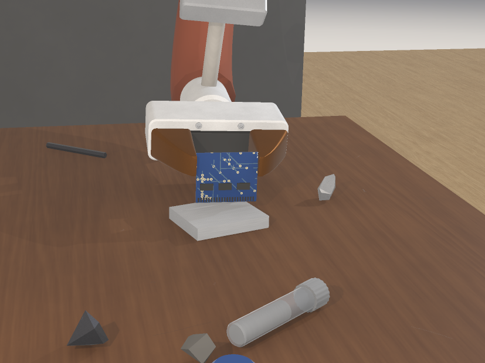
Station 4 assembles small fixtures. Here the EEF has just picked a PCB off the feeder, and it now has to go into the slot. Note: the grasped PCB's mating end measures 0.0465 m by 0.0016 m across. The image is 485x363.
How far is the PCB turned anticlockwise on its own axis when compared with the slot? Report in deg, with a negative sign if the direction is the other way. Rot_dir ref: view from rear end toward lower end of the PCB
-20

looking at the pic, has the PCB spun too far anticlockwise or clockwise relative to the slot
clockwise

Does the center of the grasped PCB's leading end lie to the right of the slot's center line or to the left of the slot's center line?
Right

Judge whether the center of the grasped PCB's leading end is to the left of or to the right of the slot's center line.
Right

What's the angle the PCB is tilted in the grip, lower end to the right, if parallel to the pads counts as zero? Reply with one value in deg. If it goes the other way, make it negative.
1

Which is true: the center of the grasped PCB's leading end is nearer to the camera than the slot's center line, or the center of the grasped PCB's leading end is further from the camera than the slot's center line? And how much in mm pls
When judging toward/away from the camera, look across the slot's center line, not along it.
Further, 3 mm
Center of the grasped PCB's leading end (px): [226, 201]
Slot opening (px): [210, 205]
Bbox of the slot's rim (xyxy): [181, 201, 238, 211]
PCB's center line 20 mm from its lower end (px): [226, 176]
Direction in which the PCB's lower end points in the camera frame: [-0.02, 0.95, 0.31]
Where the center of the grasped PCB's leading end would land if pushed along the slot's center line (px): [226, 204]
